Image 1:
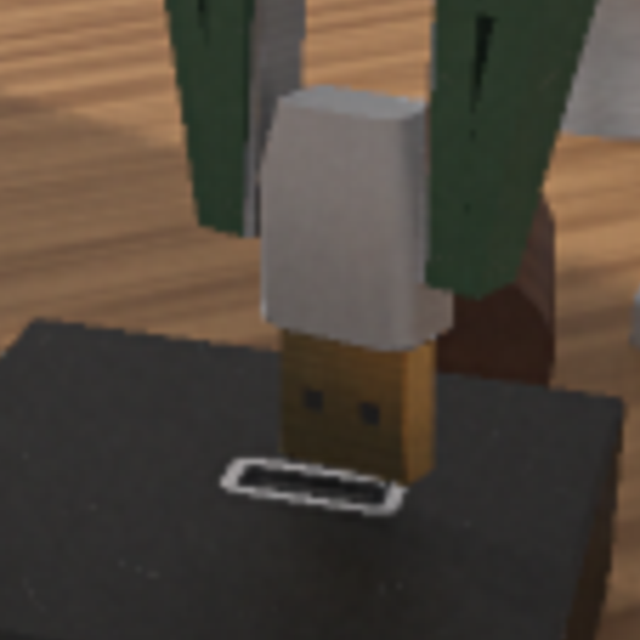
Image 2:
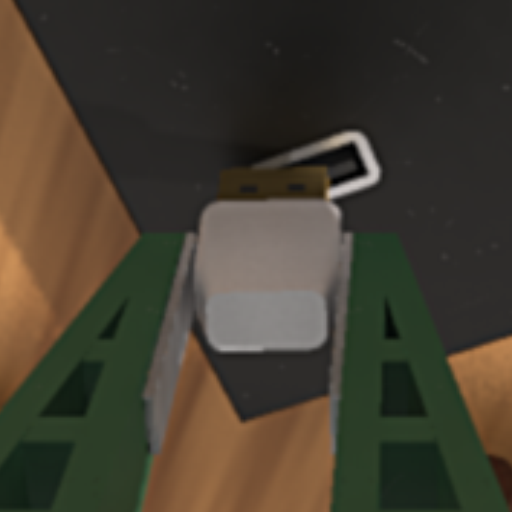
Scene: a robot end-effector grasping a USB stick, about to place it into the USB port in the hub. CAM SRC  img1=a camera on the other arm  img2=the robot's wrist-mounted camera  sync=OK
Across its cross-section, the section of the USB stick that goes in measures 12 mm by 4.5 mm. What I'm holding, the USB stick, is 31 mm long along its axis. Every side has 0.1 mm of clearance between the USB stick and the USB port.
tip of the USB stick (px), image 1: (356, 463)
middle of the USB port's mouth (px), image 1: (313, 485)
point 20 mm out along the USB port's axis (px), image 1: (325, 258)
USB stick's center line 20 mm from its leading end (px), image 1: (355, 230)
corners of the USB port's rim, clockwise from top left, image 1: (247, 463), (392, 485), (381, 508), (234, 485)
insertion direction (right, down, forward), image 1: [-0.01, 0.96, 0.29]
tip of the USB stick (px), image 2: (274, 185)
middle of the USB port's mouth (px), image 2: (313, 174)
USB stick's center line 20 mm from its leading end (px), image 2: (269, 268)
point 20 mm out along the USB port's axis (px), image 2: (302, 259)
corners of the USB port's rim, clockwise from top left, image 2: (256, 174), (354, 139), (370, 174), (273, 208)
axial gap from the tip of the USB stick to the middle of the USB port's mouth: 3 mm
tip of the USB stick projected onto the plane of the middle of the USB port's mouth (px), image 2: (277, 171)
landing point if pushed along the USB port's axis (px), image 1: (354, 501)
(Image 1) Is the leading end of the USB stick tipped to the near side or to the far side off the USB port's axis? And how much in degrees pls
1° to the near side
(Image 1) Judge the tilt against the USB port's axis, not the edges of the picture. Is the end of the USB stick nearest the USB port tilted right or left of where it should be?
right
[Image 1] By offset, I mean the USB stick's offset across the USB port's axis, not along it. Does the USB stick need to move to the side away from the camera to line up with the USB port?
Yes
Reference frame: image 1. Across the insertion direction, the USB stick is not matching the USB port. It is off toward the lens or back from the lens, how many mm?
Toward the lens, 2 mm.
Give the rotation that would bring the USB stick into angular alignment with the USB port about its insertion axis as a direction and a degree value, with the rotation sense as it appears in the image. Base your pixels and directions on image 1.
anticlockwise 21 deg
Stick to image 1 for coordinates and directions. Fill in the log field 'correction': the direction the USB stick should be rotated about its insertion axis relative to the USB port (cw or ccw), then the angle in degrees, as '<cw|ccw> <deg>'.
ccw 21
